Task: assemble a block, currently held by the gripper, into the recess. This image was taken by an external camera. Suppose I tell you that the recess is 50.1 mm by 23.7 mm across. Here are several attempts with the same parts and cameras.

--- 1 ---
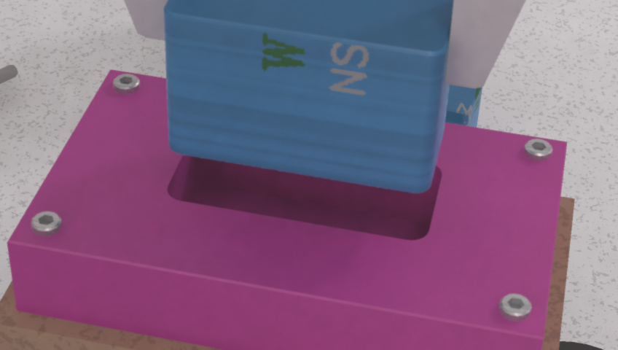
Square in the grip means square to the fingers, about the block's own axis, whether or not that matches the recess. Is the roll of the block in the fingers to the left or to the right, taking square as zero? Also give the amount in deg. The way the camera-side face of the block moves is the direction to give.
0.0°

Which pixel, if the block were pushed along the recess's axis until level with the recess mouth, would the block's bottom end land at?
(306, 180)

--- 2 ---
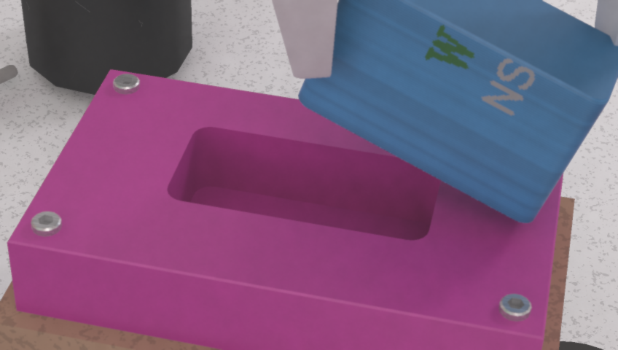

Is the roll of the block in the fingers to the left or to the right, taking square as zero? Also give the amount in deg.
left, 31.3°

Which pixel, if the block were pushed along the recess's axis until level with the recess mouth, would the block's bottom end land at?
(422, 177)

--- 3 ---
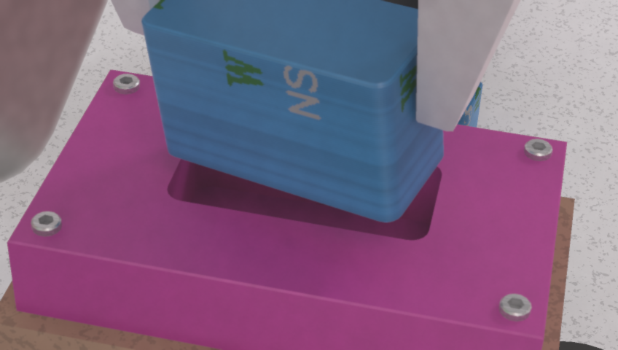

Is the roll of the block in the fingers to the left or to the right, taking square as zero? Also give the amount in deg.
left, 4.3°

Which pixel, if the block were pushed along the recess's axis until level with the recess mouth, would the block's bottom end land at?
(302, 191)

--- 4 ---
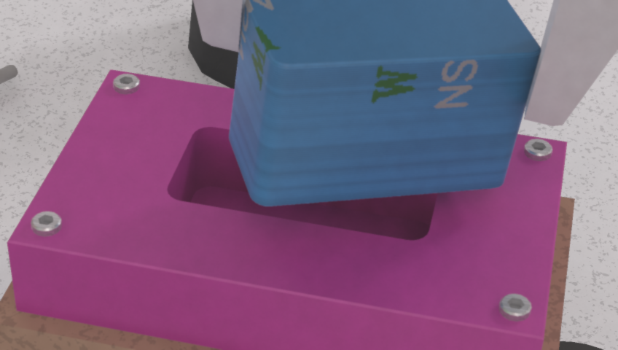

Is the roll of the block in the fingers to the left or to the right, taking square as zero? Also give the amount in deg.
right, 28.2°

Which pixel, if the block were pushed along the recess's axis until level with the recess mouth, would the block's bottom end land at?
(363, 192)

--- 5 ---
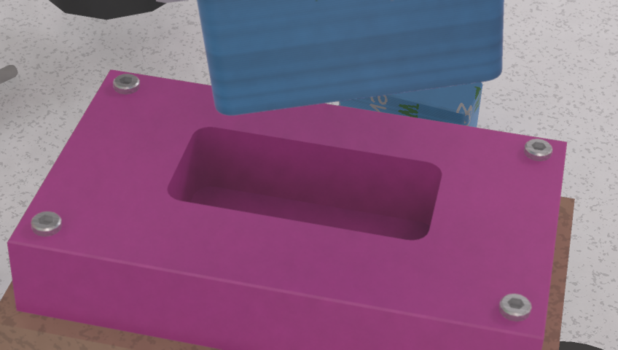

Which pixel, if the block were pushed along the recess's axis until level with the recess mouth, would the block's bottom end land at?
(342, 202)

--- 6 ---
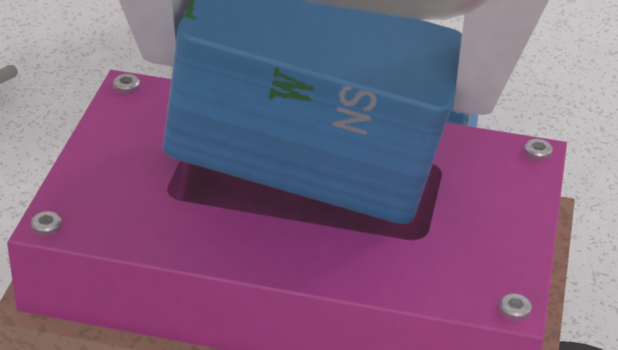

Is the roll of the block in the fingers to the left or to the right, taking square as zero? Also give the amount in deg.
left, 0.5°

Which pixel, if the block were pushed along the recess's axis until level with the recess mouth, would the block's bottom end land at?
(297, 171)

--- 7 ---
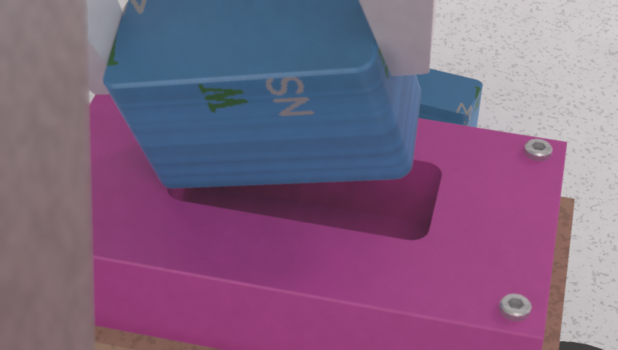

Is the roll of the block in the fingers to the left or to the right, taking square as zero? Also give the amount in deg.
0.0°

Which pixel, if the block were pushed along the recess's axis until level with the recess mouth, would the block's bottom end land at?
(289, 174)
